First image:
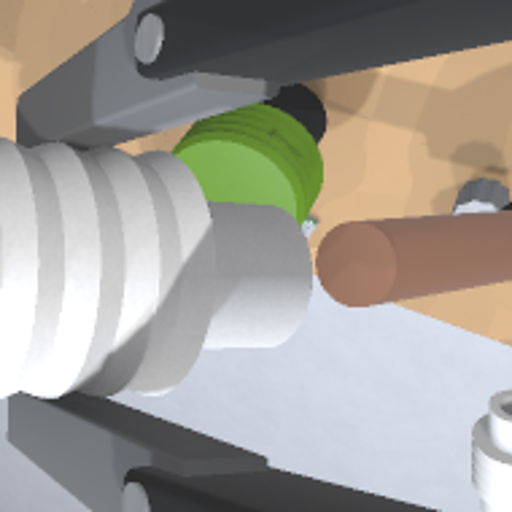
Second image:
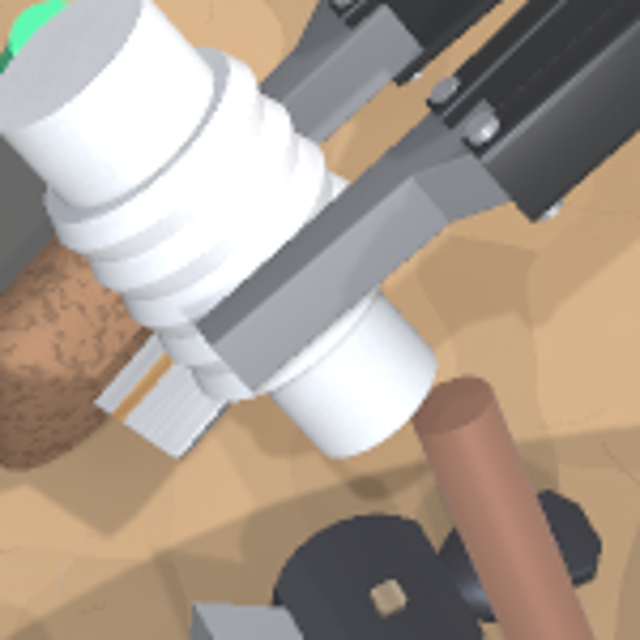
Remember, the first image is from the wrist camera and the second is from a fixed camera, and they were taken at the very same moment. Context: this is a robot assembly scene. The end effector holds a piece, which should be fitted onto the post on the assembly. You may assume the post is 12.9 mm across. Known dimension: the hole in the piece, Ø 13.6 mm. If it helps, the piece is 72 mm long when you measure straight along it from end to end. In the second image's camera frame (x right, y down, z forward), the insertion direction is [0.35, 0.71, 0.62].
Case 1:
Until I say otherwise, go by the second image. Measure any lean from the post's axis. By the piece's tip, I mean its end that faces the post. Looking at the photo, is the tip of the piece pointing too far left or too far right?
It's pointing too far right.
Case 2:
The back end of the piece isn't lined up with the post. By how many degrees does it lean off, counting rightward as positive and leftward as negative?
-16°
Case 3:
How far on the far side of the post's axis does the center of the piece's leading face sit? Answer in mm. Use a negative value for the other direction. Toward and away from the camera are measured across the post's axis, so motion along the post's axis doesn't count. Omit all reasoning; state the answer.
-3
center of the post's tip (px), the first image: (354, 264)
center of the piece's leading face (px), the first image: (264, 276)
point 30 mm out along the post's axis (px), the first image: (219, 281)
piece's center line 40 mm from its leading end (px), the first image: (20, 269)
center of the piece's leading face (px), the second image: (376, 400)
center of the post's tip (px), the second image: (451, 404)
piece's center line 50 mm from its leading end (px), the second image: (164, 165)
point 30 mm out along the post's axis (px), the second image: (383, 243)
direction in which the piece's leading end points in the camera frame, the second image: [0.60, 0.60, 0.53]
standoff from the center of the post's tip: 8 mm
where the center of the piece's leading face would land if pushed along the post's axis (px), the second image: (394, 441)
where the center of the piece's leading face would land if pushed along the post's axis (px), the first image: (295, 272)
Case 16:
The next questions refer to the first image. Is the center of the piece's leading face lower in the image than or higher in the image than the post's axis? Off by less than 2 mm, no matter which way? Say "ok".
ok
